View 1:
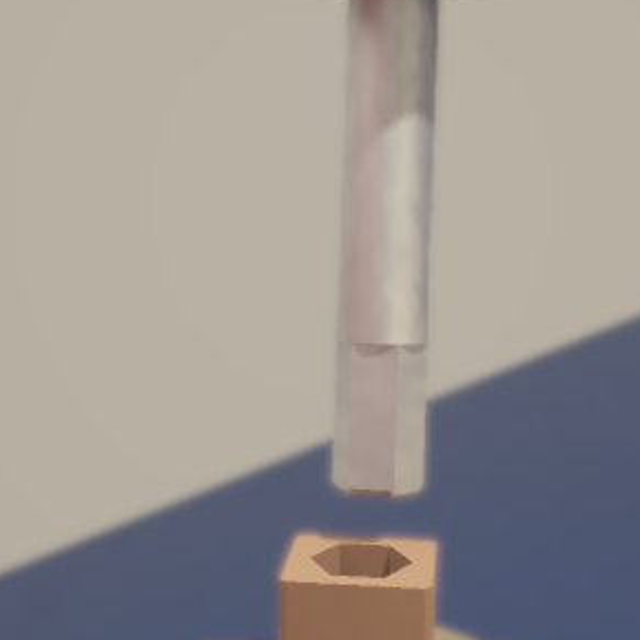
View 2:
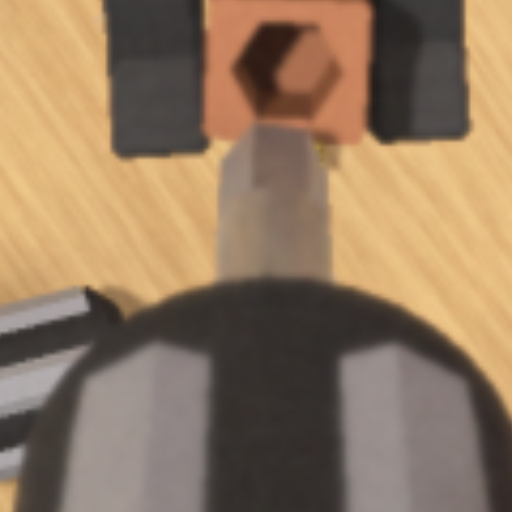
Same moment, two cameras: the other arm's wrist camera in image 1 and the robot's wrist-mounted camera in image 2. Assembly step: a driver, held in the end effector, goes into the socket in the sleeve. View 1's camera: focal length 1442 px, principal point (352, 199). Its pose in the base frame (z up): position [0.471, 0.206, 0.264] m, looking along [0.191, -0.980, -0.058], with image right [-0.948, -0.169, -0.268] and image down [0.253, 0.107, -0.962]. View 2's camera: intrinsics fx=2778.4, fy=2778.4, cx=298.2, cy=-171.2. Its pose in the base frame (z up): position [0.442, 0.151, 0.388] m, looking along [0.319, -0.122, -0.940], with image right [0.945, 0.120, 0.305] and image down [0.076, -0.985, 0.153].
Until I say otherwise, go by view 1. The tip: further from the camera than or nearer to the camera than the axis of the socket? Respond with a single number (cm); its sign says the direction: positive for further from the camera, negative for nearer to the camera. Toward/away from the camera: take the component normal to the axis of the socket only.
0.49
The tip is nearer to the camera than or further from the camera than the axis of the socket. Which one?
further
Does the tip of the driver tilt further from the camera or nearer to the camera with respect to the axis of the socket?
nearer
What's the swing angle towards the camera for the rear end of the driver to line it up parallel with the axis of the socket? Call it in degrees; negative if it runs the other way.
9
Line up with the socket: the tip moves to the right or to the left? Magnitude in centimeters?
left, 0.09 cm
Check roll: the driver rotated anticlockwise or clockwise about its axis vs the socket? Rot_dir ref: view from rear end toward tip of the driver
clockwise
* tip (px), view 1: (376, 489)
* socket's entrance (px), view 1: (361, 560)
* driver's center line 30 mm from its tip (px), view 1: (391, 50)
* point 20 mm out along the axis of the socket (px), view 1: (367, 254)
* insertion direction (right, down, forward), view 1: [-0.02, 0.99, 0.11]
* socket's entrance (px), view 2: (286, 70)
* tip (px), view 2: (274, 166)
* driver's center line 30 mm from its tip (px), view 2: (274, 417)
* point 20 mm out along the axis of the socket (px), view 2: (292, 152)
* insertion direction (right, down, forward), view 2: [-0.02, -0.12, 0.99]
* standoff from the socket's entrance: 0.31 cm
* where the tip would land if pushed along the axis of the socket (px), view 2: (273, 153)
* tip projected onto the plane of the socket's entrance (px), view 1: (375, 534)
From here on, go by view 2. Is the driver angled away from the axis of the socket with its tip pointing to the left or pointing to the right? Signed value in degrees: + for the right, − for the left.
1
